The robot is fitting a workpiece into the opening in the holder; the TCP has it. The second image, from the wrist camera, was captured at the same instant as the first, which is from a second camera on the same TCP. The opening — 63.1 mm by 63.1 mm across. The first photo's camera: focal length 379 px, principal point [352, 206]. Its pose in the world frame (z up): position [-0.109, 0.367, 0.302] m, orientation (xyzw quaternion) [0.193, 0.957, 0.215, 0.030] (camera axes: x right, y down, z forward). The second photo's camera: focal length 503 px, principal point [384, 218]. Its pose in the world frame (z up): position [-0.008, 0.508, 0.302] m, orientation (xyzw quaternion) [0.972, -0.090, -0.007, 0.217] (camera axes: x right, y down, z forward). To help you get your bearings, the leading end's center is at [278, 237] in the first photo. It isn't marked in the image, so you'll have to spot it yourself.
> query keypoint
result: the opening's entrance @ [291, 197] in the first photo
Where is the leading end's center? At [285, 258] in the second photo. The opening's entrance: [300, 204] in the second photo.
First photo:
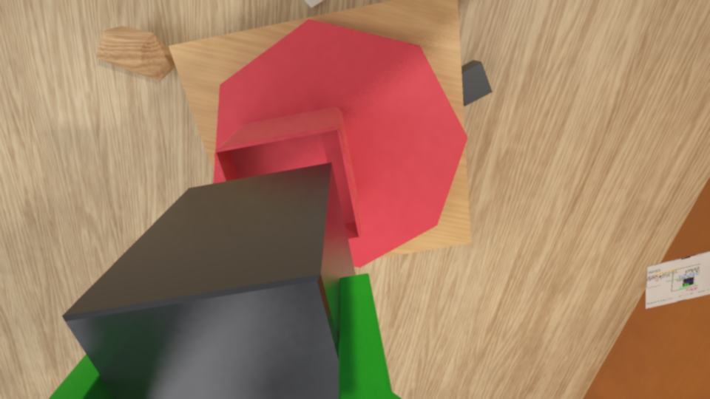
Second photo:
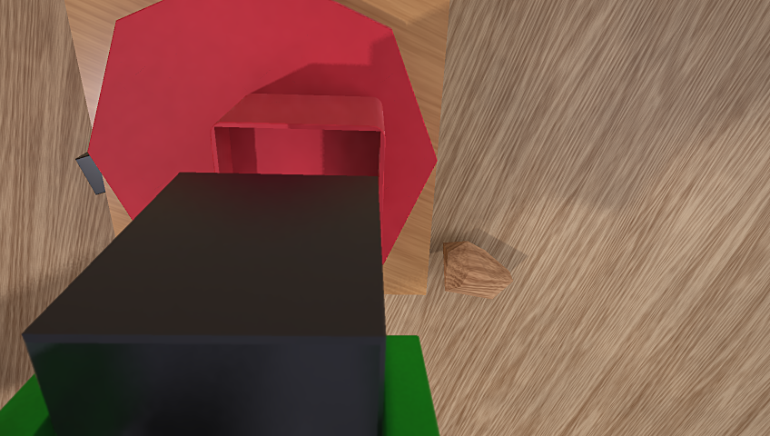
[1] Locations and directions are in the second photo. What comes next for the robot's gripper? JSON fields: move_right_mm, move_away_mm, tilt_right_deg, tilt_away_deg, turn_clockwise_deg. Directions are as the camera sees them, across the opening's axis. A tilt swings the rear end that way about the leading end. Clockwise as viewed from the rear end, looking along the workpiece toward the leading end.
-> {"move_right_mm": -0.3, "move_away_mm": 0.1, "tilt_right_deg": 0, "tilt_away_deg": 0, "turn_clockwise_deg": 0}
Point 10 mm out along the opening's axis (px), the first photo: [289, 204]
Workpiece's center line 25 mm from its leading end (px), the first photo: [268, 269]
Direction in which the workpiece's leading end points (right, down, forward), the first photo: [-0.02, -0.42, 0.91]
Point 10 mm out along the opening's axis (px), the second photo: [297, 215]
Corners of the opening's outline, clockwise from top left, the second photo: [214, 126], [380, 131], [376, 272], [230, 270]
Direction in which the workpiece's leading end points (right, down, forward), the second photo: [-0.03, -0.43, 0.90]
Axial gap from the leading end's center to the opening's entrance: 44 mm
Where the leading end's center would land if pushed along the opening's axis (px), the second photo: [301, 204]
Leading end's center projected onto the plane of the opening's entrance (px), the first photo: [290, 197]
